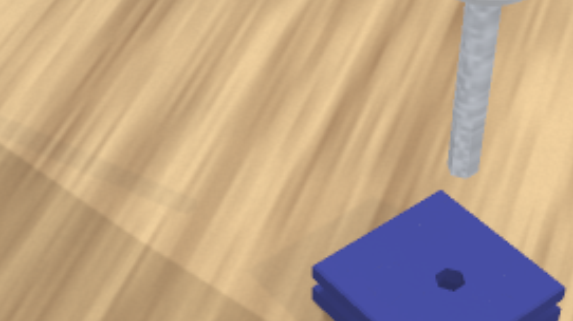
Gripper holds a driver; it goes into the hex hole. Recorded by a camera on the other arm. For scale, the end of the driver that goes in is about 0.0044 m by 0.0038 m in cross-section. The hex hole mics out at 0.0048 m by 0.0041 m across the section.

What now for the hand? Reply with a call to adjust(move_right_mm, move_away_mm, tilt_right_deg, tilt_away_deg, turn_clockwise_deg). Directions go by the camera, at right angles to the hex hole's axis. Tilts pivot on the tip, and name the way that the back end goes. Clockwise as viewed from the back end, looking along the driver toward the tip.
adjust(0.1, 0.1, 0, 0, 0)

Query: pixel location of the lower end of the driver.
[462, 169]

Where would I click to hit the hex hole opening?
[450, 279]

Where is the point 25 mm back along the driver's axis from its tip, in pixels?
[481, 18]

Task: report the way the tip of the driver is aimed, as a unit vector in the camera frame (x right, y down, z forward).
[0.03, 0.68, 0.73]

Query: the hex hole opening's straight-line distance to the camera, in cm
18.4 cm

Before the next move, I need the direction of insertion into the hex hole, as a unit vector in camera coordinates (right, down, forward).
[0.04, 0.68, 0.73]

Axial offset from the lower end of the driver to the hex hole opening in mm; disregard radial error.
22.8 mm

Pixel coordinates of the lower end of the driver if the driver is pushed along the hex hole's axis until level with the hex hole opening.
[449, 280]

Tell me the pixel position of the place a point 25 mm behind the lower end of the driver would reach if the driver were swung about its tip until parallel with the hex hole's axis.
[480, 19]
